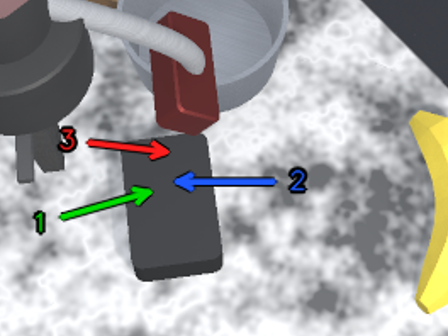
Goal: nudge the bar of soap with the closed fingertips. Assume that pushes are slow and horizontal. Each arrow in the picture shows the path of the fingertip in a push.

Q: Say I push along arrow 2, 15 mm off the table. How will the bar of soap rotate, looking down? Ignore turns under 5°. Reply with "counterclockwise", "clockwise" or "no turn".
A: counterclockwise
